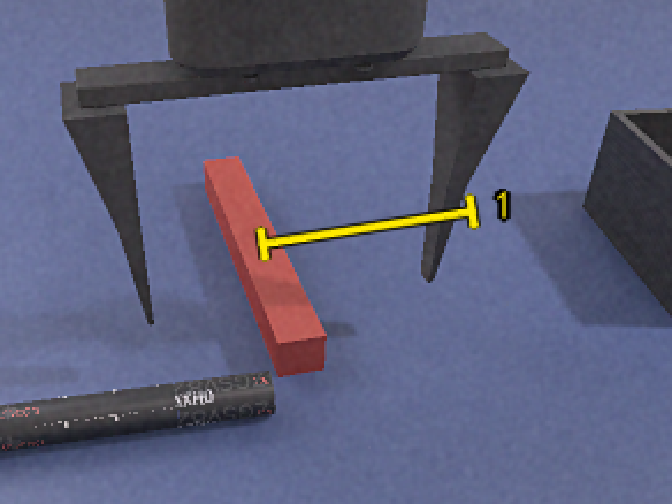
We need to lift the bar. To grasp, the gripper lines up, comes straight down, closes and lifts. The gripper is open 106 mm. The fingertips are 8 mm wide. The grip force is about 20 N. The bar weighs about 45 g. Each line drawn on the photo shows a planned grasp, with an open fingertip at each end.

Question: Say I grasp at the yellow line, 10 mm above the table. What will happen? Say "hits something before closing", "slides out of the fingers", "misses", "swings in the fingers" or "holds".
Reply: hits something before closing
